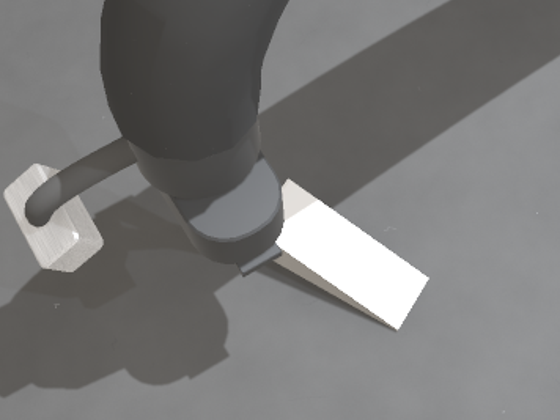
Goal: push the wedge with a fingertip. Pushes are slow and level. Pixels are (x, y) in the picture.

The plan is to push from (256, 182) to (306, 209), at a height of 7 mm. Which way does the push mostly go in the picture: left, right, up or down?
right

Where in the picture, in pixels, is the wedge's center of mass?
(322, 247)

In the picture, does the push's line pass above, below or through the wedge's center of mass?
Above it

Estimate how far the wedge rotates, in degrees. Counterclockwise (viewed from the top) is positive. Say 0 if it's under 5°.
-13
